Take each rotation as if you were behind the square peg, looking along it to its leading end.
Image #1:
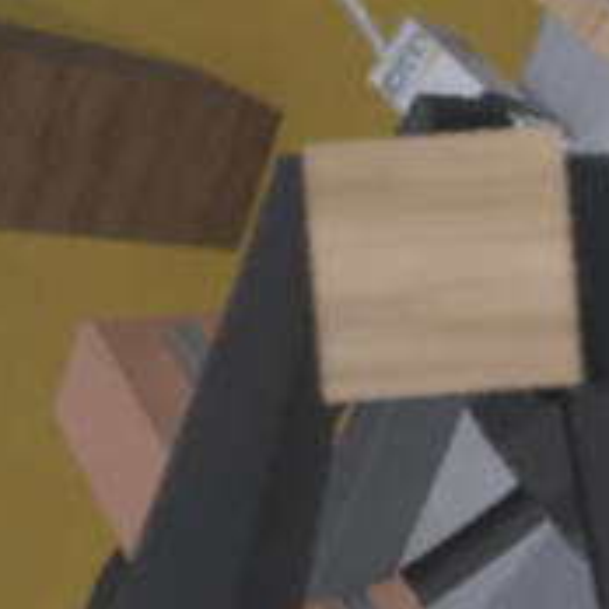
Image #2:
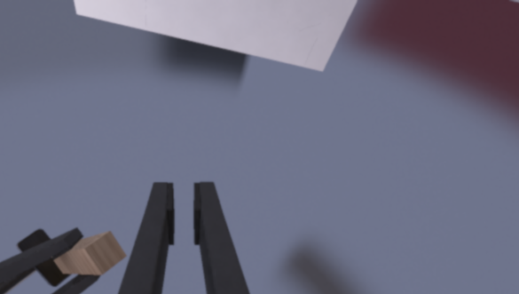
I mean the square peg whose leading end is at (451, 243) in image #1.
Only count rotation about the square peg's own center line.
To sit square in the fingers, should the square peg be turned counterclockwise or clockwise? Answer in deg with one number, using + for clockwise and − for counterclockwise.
+4

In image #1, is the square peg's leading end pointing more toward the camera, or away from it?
away

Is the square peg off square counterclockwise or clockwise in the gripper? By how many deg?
counterclockwise, 4 degrees
